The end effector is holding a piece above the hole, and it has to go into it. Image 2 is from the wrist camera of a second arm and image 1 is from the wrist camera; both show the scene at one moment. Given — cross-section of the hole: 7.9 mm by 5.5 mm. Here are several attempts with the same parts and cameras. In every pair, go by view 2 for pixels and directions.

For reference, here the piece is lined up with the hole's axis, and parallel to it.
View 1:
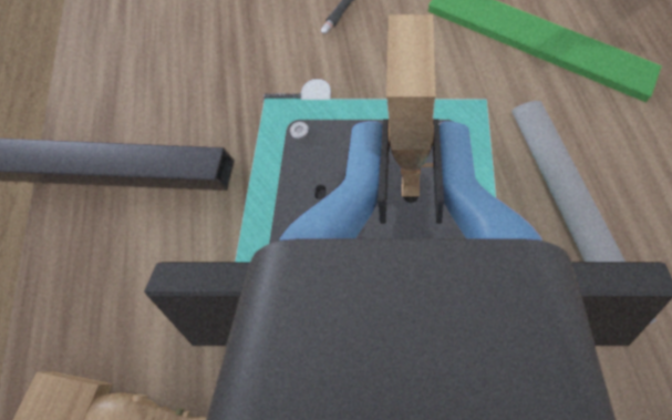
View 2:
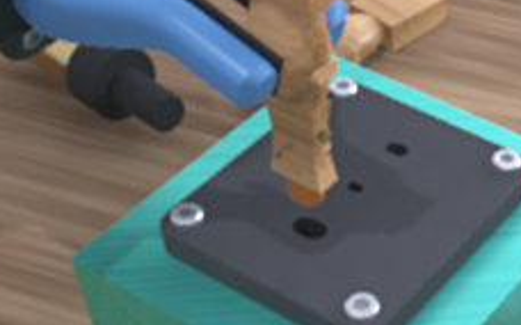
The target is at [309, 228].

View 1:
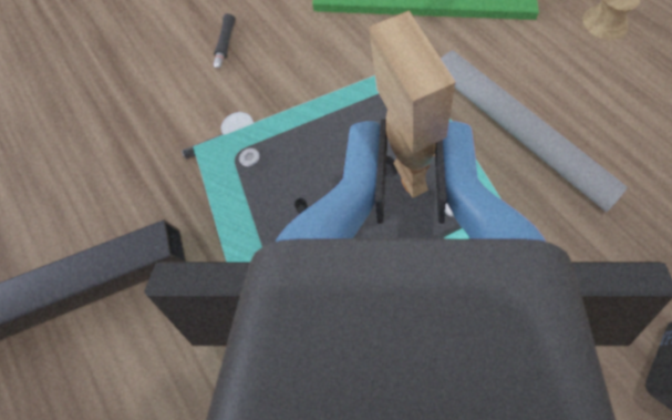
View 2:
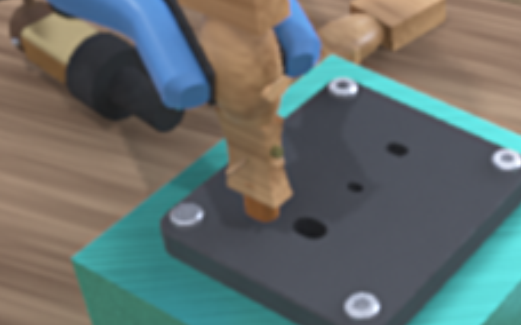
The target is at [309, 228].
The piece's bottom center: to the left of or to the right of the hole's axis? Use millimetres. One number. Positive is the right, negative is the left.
-9

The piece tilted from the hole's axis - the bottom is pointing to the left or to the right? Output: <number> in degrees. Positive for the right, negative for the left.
-0.3

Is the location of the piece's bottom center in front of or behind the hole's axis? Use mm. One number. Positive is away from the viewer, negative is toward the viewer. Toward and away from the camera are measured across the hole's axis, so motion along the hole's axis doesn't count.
4

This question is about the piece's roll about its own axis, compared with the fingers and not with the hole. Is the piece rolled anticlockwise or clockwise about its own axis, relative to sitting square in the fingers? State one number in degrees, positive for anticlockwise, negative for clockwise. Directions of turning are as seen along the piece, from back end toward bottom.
27.1
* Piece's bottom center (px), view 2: [262, 212]
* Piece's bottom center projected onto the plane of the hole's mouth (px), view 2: [263, 219]

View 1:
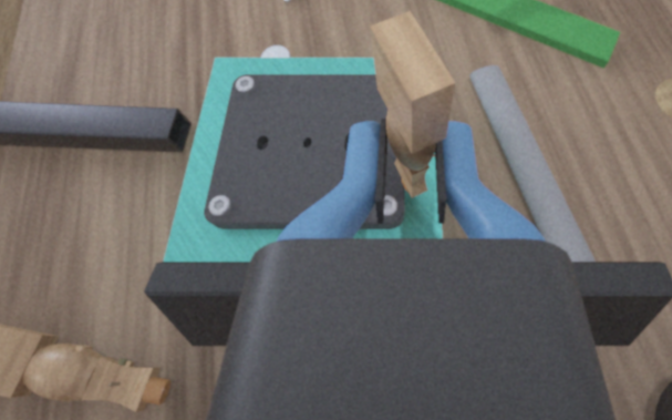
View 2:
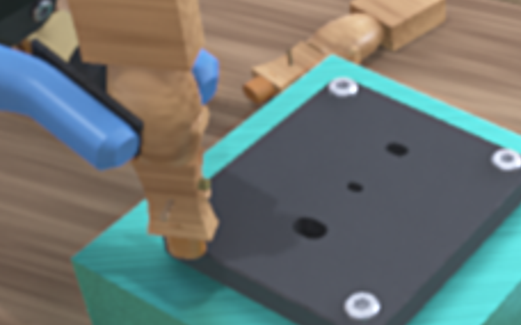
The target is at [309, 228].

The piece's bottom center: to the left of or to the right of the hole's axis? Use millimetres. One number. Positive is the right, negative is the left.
-25

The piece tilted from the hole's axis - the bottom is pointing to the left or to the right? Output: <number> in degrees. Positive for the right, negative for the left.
0.0

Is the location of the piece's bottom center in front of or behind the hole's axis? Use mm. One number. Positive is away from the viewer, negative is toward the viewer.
-3

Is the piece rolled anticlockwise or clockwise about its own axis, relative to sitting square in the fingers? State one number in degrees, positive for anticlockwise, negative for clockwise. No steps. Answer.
25.9
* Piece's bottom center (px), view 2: [187, 249]
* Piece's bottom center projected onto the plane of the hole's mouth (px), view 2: [188, 254]
